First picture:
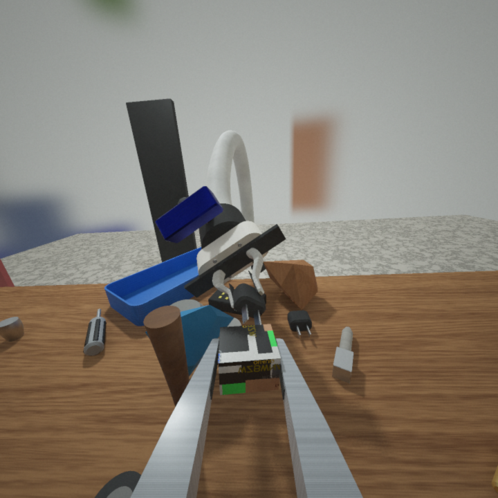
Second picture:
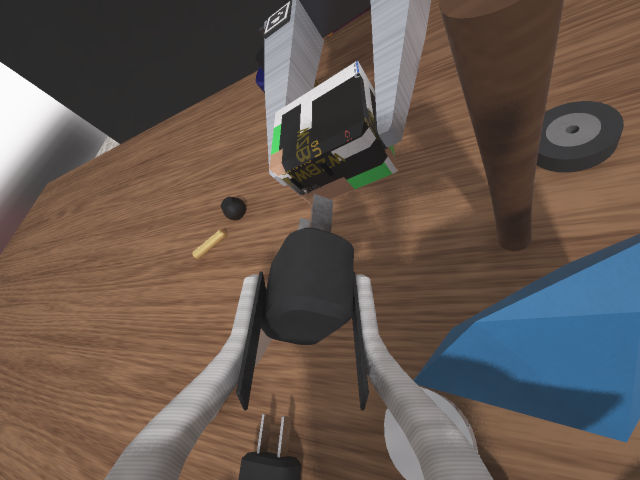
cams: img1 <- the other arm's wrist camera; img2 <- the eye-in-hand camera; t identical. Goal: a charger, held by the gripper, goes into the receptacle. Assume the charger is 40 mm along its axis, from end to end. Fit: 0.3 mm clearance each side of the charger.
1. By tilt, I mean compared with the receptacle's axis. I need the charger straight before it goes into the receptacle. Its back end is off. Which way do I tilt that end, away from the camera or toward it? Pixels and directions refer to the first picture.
Away from the camera.
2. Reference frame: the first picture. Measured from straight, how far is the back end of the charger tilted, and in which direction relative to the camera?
7°, toward the camera
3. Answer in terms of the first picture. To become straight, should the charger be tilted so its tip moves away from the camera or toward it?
It should be tilted so its tip moves toward the camera.
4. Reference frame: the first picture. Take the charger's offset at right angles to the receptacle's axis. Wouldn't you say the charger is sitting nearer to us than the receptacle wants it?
No
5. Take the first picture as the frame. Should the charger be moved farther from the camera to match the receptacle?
No
